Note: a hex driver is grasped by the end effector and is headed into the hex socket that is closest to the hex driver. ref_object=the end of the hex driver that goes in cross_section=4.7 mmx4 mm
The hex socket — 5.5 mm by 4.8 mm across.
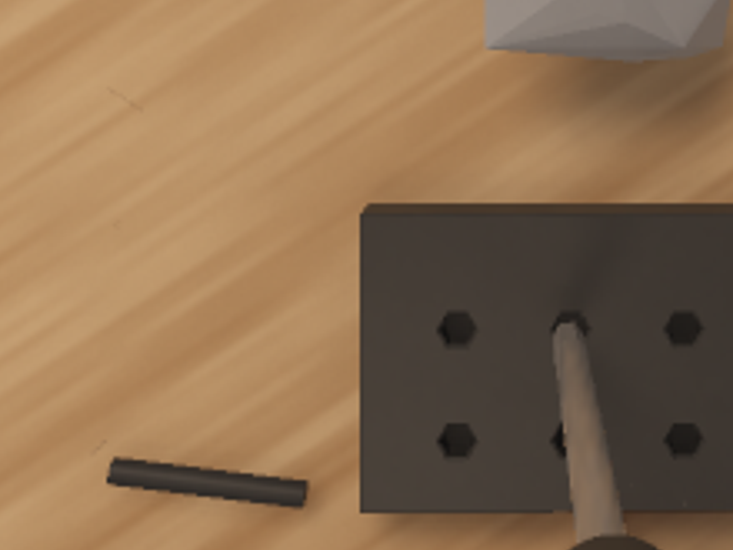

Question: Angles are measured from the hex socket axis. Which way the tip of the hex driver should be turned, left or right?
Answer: It should be turned to the right.
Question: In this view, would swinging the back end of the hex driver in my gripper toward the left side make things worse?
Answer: No
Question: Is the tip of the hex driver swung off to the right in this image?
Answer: No.
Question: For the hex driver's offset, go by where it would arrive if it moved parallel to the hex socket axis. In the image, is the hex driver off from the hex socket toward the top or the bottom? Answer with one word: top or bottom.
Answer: top
